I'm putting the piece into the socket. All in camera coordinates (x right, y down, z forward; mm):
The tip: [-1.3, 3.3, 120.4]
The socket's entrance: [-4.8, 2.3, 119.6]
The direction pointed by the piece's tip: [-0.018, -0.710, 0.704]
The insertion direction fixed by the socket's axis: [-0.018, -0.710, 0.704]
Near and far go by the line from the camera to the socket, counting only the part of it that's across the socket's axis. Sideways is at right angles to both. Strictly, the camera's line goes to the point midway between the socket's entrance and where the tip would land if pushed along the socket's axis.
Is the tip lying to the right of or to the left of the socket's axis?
Right

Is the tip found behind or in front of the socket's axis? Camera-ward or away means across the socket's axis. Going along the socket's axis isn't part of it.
Behind

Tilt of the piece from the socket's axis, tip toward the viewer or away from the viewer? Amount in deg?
0°
